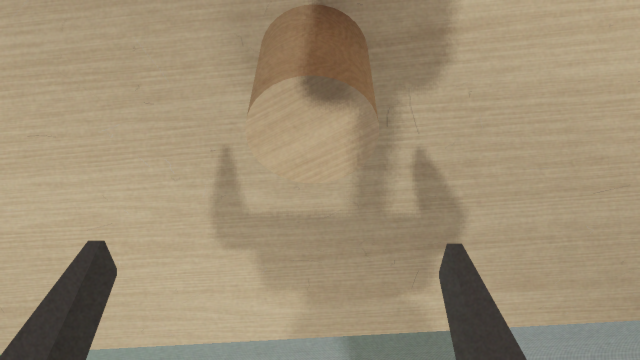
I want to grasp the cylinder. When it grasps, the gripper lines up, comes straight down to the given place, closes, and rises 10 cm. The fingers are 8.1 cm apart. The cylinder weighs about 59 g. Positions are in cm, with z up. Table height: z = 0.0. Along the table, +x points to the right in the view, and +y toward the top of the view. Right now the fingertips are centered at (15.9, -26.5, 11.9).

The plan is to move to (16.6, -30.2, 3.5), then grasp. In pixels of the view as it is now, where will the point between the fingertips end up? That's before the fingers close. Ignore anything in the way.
(311, 155)

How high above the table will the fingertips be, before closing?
3.5 cm

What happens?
It slips out as the fingers close.

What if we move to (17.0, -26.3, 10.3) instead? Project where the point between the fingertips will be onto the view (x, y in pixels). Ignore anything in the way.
(320, 202)

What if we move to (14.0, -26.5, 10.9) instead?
(206, 226)
